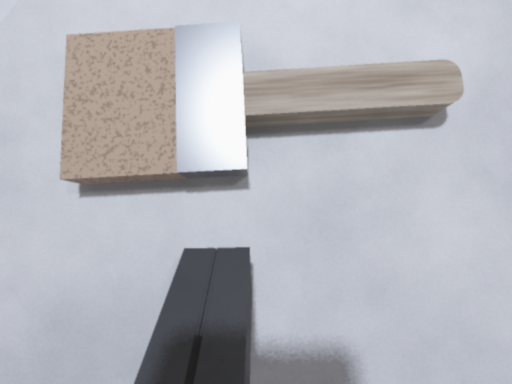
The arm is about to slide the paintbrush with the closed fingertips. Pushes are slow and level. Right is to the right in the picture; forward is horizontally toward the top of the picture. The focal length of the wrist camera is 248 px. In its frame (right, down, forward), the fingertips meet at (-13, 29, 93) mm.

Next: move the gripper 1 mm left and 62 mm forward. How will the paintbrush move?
It slides along with almost no turn.

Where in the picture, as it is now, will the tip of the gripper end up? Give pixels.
(219, 112)

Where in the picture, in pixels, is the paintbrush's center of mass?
(219, 102)
